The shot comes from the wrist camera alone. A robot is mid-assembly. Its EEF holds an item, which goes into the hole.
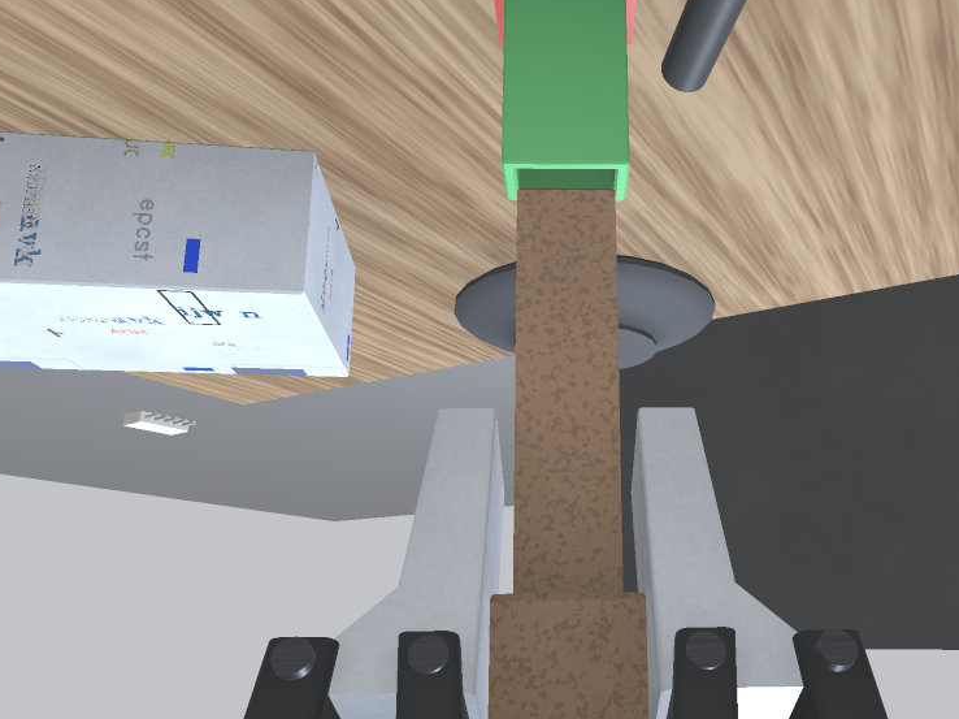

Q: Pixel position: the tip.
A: (566, 197)

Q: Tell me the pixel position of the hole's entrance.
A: (566, 183)

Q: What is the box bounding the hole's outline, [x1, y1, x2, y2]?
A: [515, 170, 615, 195]

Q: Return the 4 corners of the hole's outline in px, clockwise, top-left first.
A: (515, 170), (615, 170), (613, 195), (518, 194)

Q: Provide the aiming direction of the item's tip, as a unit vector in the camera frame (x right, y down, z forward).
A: [-0.01, -0.97, 0.23]

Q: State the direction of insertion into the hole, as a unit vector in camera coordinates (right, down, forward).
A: [-0.01, -0.97, 0.23]

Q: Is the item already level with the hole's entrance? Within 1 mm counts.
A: no

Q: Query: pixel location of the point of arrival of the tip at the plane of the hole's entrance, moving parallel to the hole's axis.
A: (566, 183)

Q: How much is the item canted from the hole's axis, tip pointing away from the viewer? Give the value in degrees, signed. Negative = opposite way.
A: 0
